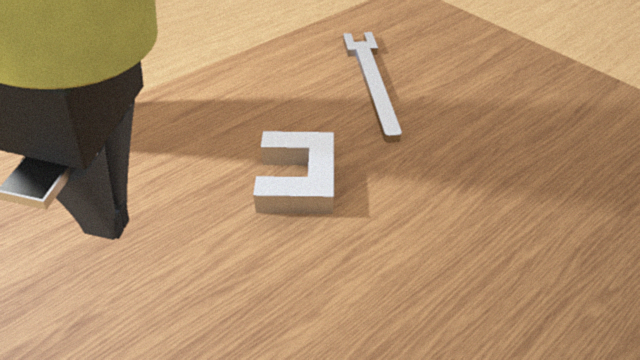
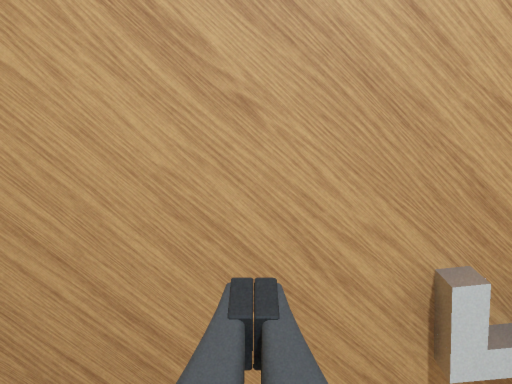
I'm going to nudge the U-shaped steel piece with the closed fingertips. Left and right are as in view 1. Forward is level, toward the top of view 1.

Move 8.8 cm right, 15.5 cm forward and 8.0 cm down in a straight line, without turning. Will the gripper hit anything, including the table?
No.
